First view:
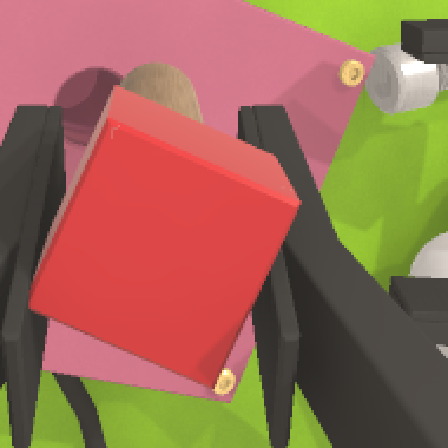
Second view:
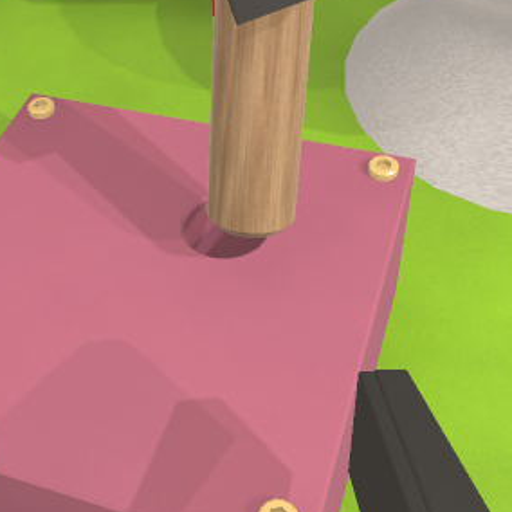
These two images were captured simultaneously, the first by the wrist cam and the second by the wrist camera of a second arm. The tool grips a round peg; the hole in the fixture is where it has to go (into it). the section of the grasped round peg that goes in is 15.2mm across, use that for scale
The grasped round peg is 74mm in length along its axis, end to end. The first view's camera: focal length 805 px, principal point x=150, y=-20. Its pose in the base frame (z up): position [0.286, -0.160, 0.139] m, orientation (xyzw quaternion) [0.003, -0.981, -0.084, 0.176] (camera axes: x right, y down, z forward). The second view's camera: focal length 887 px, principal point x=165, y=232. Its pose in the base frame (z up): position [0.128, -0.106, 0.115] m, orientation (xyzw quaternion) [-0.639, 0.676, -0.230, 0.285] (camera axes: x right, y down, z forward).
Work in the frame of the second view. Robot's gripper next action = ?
Tilt the round peg's back end 5° left and 21° closer to the camera, pivoting on its tip. Shift the round peg 4.5 mm left and 9.1 mm farther from the camera. Then slide it straight in.
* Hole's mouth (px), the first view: x=93, y=108
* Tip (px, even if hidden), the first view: x=155, y=100
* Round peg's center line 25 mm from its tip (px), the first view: x=157, y=133
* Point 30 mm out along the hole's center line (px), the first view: x=144, y=166
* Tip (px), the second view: x=250, y=222
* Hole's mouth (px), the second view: x=225, y=224
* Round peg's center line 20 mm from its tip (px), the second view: x=257, y=112
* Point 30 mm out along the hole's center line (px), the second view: x=217, y=99
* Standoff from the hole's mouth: 9.9 mm
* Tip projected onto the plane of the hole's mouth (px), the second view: x=251, y=260
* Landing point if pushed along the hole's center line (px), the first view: x=138, y=85
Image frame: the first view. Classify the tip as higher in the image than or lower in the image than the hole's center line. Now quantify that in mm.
3.8 mm higher
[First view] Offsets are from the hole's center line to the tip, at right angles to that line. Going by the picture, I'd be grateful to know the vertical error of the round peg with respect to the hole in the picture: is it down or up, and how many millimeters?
Up, 3.8 mm
